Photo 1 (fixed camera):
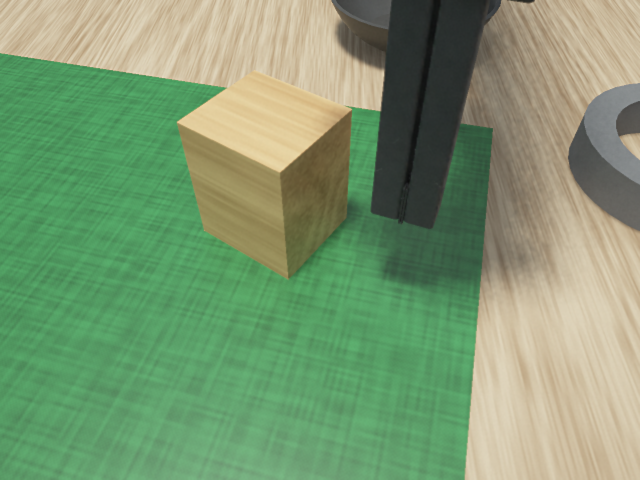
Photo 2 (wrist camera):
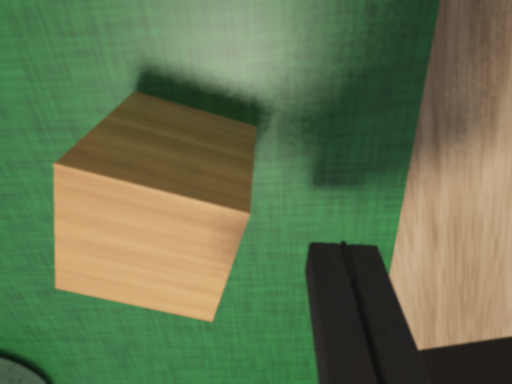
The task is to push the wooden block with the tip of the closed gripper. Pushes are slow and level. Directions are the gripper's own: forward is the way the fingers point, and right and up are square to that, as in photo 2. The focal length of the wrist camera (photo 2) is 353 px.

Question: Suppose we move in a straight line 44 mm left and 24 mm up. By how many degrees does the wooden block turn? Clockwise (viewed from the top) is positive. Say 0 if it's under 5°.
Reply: -23

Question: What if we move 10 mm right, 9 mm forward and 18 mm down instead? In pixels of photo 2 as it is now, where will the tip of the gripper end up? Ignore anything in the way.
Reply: (352, 273)

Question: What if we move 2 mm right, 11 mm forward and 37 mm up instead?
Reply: (357, 152)

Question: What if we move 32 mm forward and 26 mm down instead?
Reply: (319, 251)

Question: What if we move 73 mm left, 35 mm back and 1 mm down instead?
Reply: (106, 328)
